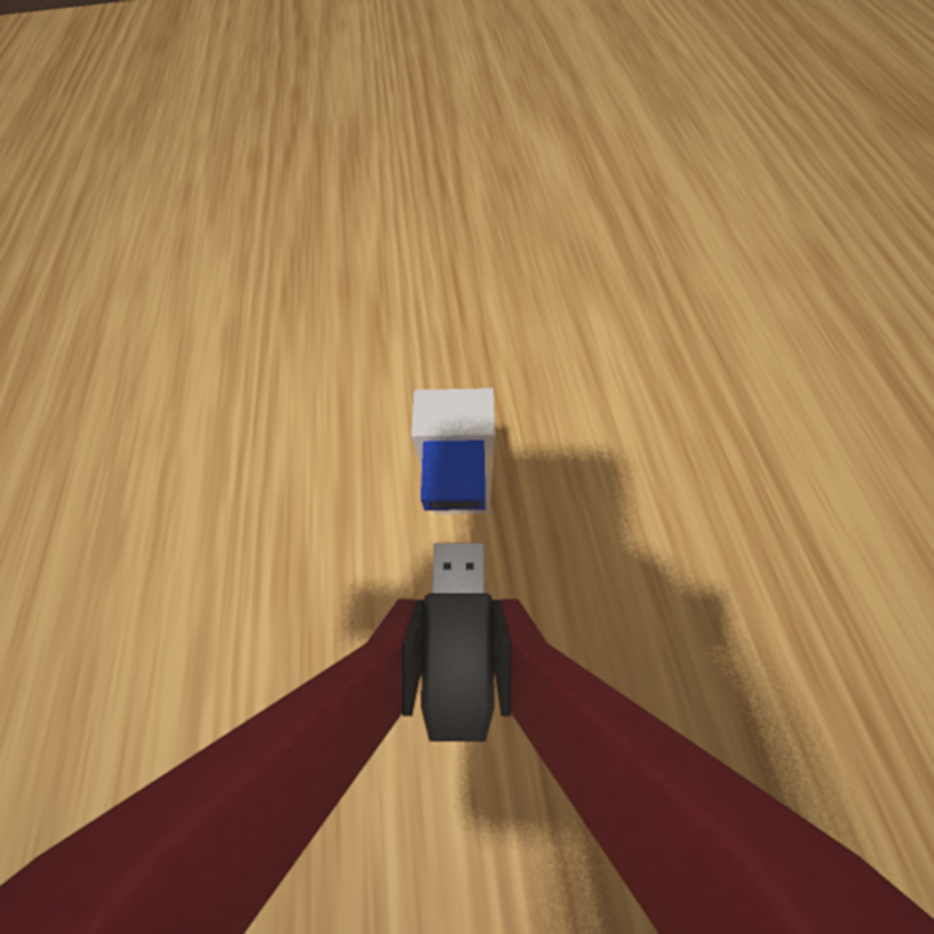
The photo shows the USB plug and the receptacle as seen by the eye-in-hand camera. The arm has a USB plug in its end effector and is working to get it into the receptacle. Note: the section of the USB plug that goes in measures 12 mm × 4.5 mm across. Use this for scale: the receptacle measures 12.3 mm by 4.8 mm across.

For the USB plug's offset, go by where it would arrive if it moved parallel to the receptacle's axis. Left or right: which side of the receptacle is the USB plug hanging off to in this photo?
right
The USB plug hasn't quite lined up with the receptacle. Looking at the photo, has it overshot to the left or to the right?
It has overshot to the right.
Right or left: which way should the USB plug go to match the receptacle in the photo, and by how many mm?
Left, 1 mm
